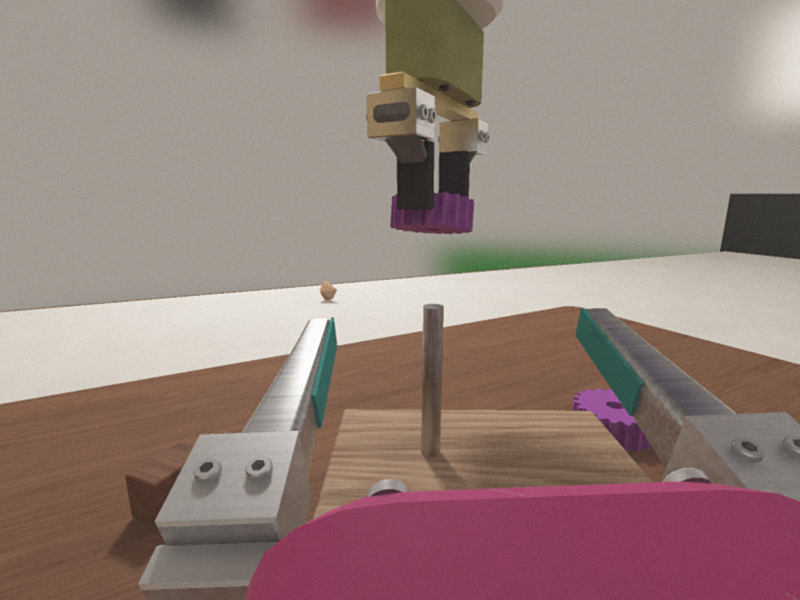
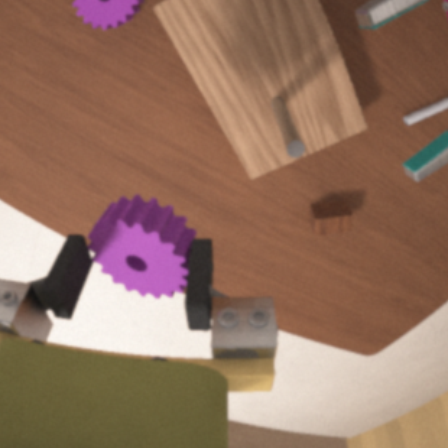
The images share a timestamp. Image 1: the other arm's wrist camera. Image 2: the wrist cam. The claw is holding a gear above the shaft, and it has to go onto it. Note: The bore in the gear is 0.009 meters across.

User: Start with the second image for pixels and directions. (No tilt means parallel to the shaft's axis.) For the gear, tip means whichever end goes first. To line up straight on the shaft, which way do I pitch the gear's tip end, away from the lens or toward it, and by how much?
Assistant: Away from the lens, 2.4°
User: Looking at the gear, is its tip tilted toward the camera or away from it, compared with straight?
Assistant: toward
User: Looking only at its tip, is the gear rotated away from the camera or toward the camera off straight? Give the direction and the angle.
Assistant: Toward the camera, 2.4°
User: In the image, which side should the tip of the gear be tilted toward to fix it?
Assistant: Left
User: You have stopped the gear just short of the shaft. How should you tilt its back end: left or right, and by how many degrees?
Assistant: Right, 10.8°
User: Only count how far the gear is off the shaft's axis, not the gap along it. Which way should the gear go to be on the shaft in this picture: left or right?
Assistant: right
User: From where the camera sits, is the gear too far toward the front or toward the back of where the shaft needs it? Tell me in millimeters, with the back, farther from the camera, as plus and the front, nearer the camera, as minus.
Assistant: +30 mm
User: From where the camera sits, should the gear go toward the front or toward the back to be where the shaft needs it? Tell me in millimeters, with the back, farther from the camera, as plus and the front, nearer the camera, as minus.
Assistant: -30 mm
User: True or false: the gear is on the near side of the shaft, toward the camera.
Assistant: False
